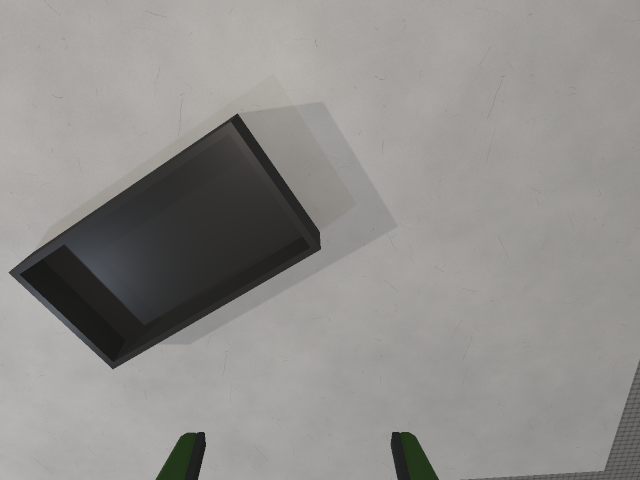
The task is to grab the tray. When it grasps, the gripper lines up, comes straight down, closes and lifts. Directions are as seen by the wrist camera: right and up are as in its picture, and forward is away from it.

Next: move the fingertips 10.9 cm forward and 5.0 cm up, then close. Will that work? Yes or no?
No

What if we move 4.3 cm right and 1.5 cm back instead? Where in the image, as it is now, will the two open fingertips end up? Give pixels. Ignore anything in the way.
(366, 465) and (574, 464)

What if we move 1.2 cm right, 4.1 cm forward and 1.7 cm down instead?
(266, 433) and (405, 433)

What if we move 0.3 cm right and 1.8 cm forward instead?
(230, 412) and (391, 412)

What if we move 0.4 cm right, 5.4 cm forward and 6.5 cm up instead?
(250, 215) and (379, 218)

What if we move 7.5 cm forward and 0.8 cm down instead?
(248, 381) and (364, 382)

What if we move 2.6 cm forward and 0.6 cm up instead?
(225, 386) and (378, 386)
